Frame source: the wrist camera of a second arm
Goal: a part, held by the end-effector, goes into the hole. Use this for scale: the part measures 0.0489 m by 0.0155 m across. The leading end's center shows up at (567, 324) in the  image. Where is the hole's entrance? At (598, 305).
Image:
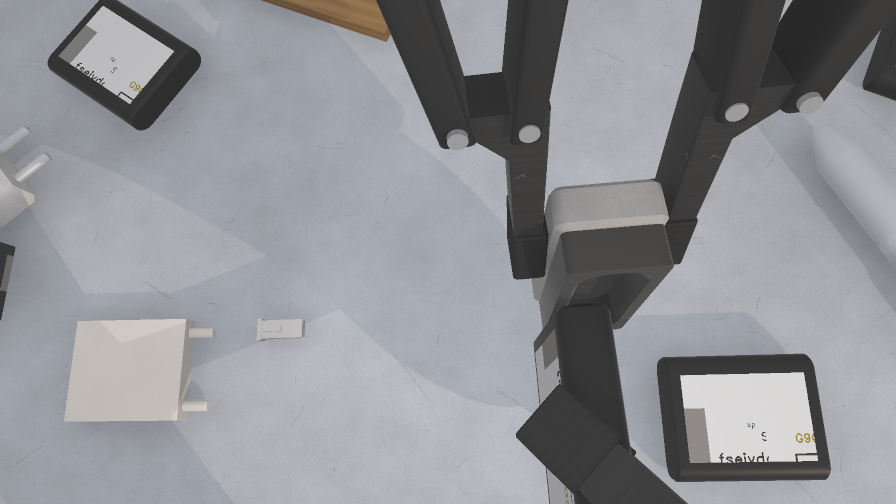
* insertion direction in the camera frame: [-0.07, -0.92, 0.38]
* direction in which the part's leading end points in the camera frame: [-0.04, -0.93, 0.36]
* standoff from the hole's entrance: 0.0014 m
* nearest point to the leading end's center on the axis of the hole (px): (599, 310)
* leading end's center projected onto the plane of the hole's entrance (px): (566, 320)
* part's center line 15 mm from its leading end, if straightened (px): (574, 373)
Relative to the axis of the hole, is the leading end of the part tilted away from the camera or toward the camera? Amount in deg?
1° toward
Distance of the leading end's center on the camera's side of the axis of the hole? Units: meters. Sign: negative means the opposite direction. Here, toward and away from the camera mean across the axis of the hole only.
-0.0116
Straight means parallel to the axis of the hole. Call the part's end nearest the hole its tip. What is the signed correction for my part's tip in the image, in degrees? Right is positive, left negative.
-2°
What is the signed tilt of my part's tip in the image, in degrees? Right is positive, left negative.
2°
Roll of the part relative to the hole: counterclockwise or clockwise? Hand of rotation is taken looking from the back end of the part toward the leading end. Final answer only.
clockwise
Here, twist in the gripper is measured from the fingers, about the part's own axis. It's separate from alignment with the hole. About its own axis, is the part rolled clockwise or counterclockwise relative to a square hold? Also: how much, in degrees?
21° clockwise
